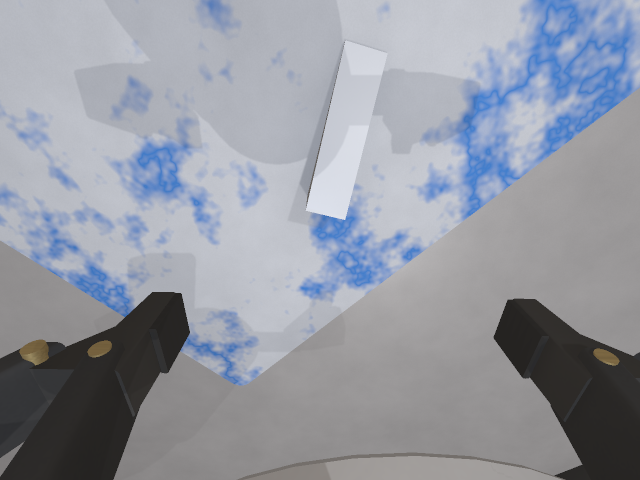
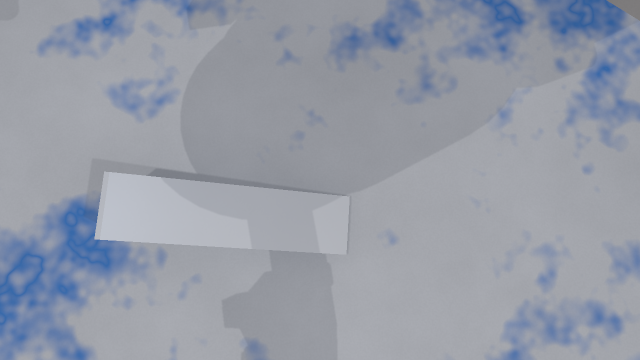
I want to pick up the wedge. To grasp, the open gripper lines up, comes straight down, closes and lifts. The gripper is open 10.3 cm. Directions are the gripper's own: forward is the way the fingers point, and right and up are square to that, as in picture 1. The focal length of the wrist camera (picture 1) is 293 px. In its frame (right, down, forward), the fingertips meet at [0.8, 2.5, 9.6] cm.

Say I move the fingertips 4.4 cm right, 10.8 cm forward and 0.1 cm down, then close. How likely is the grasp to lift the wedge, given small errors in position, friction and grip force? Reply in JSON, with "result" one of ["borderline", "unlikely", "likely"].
{"result": "unlikely"}

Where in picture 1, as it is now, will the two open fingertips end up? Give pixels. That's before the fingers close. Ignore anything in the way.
[320, 207] and [474, 211]

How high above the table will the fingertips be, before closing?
1.9 cm

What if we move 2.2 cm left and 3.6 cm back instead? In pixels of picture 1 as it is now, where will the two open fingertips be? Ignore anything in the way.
[12, 423] and [490, 429]

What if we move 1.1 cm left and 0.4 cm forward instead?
[157, 305] and [460, 310]

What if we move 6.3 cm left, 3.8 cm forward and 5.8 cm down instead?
[114, 350] and [311, 353]

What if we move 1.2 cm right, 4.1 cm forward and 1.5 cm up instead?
[247, 224] and [484, 229]

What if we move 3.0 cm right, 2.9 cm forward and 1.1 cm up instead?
[285, 243] and [540, 249]

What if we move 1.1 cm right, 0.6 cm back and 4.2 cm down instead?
[230, 413] and [504, 417]

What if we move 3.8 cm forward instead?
[221, 256] and [452, 261]
